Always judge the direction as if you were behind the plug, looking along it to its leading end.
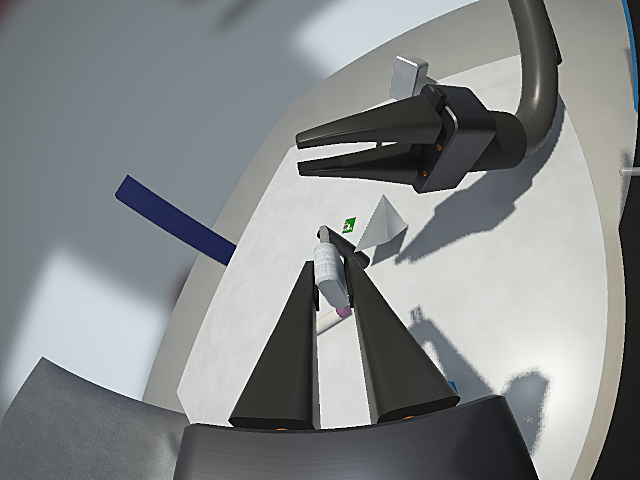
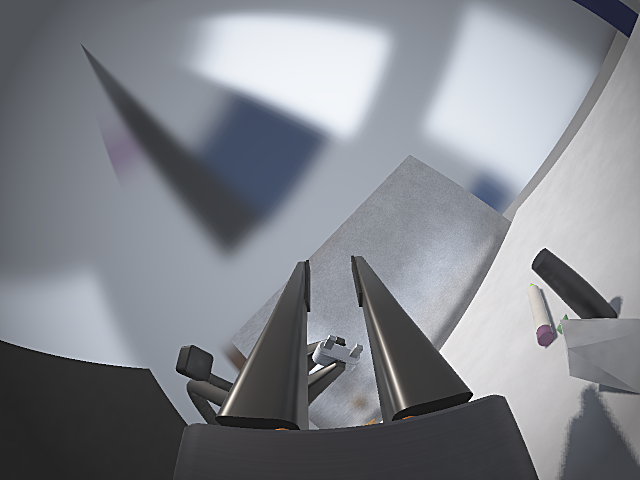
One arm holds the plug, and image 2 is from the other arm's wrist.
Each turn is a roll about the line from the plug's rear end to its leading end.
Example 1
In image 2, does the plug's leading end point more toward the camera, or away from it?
toward
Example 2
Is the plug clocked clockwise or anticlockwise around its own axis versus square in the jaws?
anticlockwise
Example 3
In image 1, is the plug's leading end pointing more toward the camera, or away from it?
away
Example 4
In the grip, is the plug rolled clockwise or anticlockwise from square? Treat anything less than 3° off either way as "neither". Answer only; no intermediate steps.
anticlockwise
